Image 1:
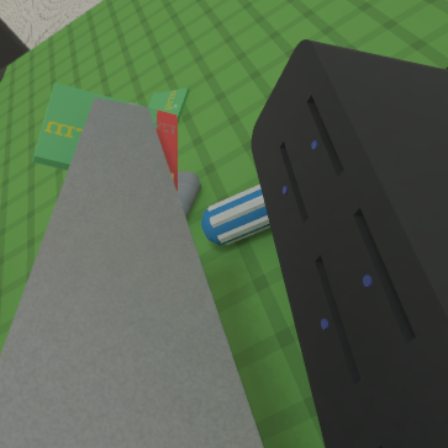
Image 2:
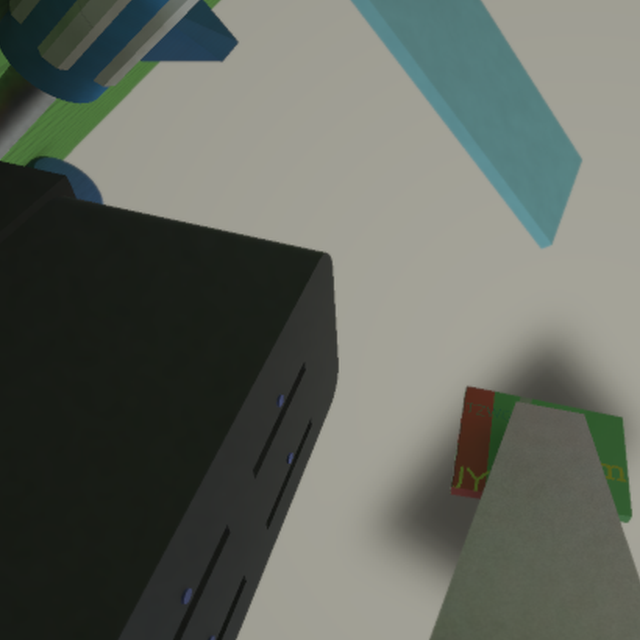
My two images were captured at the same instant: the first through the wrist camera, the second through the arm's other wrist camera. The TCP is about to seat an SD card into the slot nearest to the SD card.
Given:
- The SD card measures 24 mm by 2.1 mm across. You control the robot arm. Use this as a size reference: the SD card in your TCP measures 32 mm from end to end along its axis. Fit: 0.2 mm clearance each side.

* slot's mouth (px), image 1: [292, 179]
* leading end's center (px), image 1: [176, 152]
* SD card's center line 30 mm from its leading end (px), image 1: [52, 121]
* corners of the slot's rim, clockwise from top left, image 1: [283, 141], [308, 217], [303, 224], [279, 147]
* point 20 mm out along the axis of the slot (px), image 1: [215, 167]
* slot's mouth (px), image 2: [281, 415]
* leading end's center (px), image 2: [458, 436]
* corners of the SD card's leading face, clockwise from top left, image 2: [466, 385], [451, 486], [449, 494], [464, 393]
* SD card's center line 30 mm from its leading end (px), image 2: [616, 465]
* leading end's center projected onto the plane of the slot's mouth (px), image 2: [286, 405]
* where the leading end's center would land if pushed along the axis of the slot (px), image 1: [290, 171]
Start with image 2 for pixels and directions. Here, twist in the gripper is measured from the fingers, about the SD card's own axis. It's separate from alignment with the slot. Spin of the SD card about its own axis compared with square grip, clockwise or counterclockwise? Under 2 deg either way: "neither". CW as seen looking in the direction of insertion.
neither
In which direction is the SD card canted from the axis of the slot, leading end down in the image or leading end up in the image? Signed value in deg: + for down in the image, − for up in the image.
0
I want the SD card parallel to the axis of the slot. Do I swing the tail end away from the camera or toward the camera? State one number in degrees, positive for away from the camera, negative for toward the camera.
-5
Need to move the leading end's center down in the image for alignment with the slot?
yes
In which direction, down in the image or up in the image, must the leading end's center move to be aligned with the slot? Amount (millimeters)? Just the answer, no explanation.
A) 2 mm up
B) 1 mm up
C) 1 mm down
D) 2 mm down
D
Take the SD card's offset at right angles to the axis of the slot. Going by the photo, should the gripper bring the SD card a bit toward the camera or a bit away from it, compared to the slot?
A bit toward the camera, 2 mm.
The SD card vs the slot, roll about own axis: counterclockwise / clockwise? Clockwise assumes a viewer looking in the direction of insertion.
clockwise
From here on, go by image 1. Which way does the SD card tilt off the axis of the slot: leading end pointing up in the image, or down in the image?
down
